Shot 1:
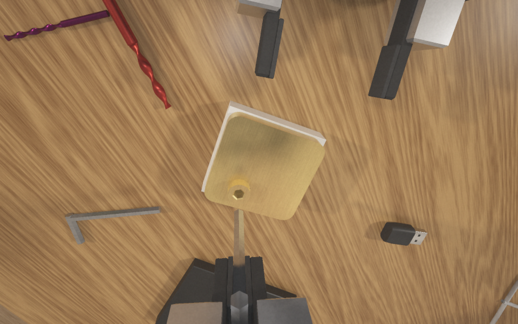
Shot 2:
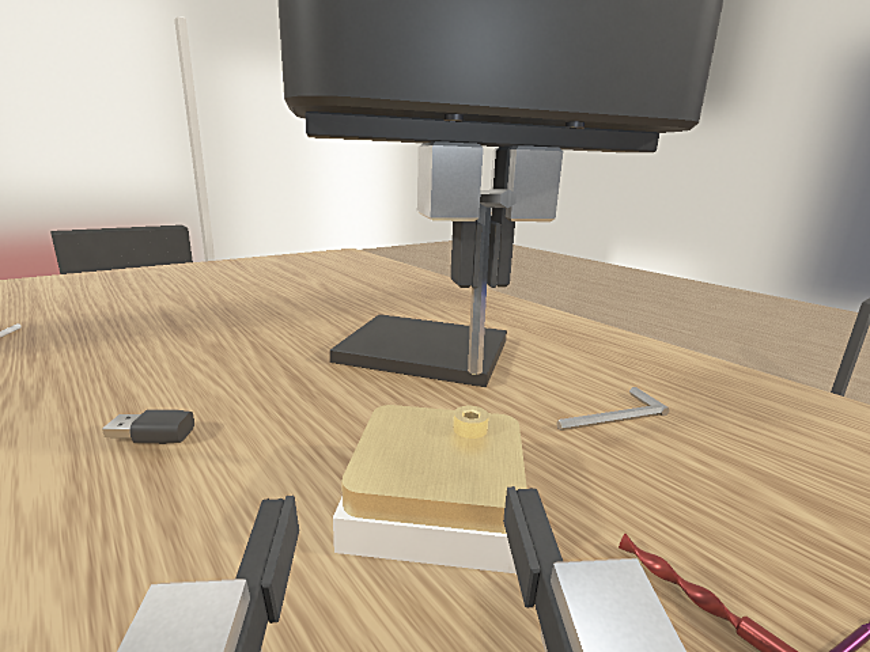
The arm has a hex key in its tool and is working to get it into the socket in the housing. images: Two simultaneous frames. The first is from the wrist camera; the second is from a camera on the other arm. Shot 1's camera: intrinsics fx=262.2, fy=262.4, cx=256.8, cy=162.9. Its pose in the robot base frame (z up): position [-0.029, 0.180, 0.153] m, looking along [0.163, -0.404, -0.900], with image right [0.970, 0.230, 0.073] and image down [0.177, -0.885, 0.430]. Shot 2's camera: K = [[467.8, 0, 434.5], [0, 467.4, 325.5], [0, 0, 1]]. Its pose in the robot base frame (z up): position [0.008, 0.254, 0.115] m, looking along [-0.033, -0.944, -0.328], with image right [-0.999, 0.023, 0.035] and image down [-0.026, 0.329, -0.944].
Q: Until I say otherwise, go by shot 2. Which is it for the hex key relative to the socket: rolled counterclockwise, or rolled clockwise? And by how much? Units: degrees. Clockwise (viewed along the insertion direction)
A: Unclear from this view: probably between 3 degrees counterclockwise and 32 degrees counterclockwise. A closer look or another angle would help.
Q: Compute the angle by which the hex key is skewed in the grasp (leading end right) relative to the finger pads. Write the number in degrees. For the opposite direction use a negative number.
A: 0
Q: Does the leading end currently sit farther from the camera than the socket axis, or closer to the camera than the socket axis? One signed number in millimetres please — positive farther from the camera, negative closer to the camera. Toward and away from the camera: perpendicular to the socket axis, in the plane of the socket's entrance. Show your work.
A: Shot 2: leading end at (475, 372), socket at (471, 414)
Shot 1: leading end at (238, 212), socket at (238, 194)
Let g be the gap along the axis, d the offset away from shot 2's camera, and s the offset to the right in shot 2
s ≈ 0.3 mm
In shot 2 it looks 14.6 mm out along the axis: 0.87 g + 0.49 d = 14.6
In shot 1 it looks 8.8 mm out along the axis: 0.53 g + 0.79 d - 0.29 s = 8.8
Solving: g = 16.8 mm, d = 0.0 mm
=> 0.0
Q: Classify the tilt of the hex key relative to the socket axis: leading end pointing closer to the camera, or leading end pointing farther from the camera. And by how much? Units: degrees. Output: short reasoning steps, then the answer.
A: If it were straight, the hex key would be seen about 65° from end-on
It's seen about 69° from end-on
Its back end leans 69 - 65 = 4° farther from the camera, so its leading end points closer to the camera
=> 4 degrees closer
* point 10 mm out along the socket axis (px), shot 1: (239, 205)
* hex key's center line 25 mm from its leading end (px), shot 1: (239, 252)
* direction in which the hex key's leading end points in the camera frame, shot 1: [-0.07, -0.49, 0.87]
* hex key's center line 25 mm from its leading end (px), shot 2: (478, 303)
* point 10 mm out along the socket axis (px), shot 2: (473, 389)
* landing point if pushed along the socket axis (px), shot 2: (472, 414)
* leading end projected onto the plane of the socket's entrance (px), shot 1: (238, 194)
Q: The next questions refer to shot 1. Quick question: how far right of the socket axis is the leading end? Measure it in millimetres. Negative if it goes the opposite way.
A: -0.2
